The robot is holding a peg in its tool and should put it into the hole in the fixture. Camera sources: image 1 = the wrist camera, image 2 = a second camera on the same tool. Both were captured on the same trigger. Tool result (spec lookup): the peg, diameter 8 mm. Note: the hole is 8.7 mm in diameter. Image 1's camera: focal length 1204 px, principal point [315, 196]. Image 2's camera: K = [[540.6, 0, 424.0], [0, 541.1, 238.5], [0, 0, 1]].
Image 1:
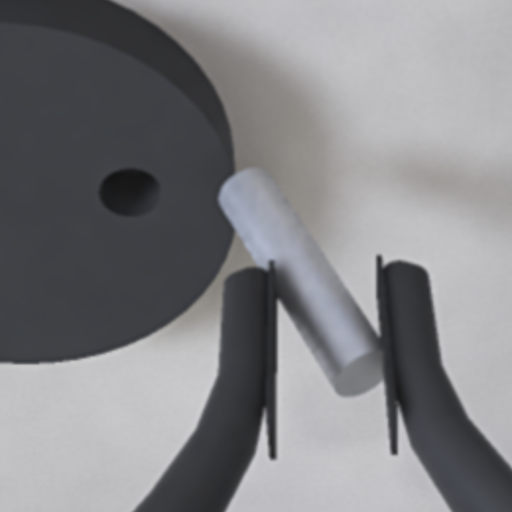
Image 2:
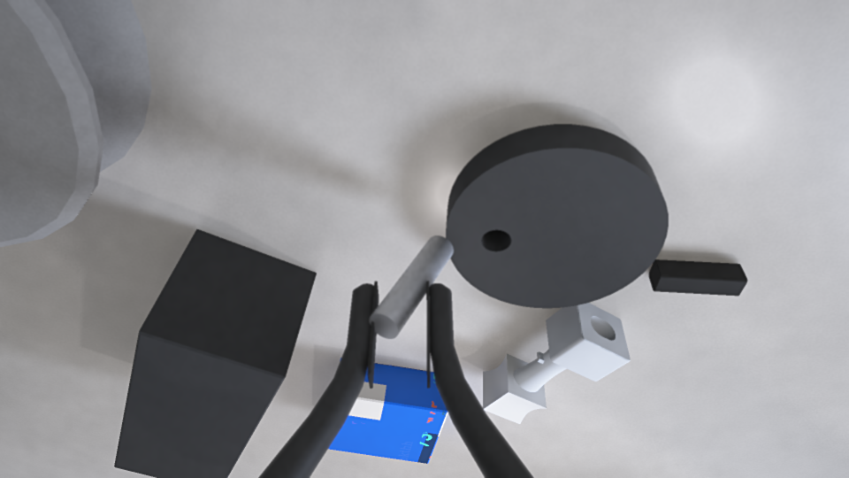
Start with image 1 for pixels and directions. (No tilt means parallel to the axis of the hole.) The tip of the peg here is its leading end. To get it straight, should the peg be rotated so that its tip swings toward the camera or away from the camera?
Away from the camera
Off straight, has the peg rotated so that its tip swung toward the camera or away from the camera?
Toward the camera
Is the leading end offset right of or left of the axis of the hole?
right
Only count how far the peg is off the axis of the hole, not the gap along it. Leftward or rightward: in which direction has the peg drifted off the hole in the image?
Rightward
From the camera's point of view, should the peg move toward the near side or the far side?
Toward the far side.
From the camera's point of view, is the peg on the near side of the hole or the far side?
The near side.
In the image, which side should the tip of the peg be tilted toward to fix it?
Right
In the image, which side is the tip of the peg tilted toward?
Left
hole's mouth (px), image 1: [130, 193]
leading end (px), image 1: [245, 190]
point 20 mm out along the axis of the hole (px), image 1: [127, 294]
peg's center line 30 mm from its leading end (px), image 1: [347, 348]
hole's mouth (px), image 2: [496, 240]
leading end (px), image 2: [440, 247]
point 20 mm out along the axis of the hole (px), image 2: [497, 293]
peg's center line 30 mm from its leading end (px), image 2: [392, 314]
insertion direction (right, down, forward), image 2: [0.07, -0.69, 0.72]
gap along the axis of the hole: 3 mm
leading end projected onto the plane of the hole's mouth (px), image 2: [441, 240]
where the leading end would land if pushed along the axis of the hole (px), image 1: [244, 177]
